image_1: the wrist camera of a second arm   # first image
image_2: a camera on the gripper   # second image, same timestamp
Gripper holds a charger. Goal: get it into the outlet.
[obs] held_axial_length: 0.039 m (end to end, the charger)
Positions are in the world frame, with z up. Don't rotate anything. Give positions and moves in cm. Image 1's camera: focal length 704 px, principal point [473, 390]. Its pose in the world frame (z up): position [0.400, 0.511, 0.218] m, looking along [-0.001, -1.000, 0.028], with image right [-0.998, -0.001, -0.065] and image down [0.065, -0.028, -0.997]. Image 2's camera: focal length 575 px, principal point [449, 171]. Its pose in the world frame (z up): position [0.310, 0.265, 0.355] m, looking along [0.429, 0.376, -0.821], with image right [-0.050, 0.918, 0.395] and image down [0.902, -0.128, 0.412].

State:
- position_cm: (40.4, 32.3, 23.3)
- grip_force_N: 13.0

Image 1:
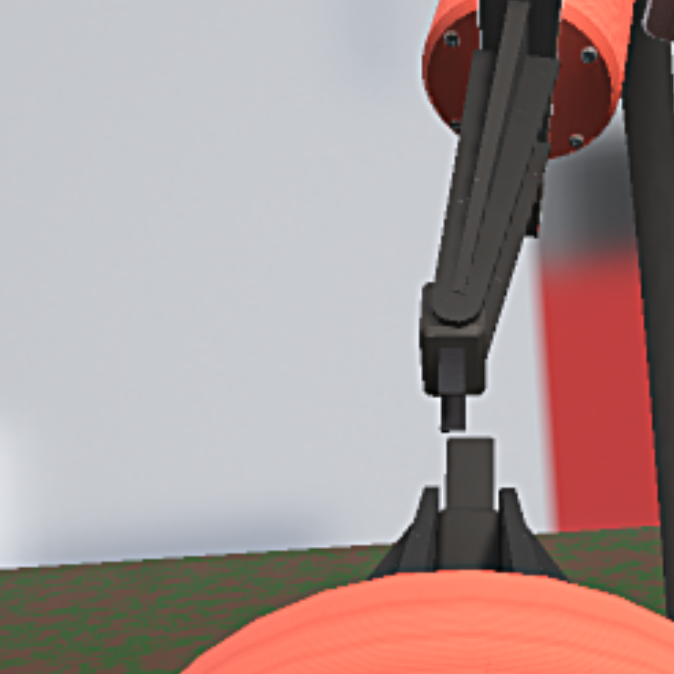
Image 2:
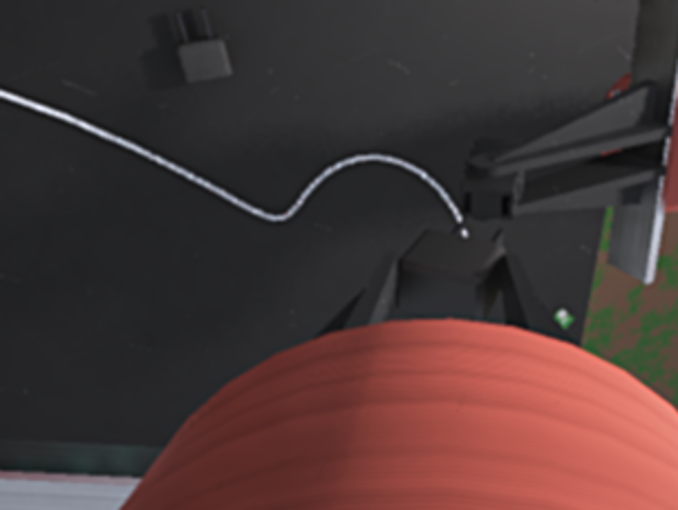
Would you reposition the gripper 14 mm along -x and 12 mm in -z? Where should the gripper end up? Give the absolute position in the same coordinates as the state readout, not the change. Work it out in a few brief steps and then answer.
Now at (40.4, 32.3, 23.3)
Move by (-1.4, 0.0, -1.2)
x: 40.4 - 1.4 = 39.0
y: 32.3 + 0.0 = 32.3
z: 23.3 - 1.2 = 22.1
Final answer: (39.0, 32.3, 22.1)
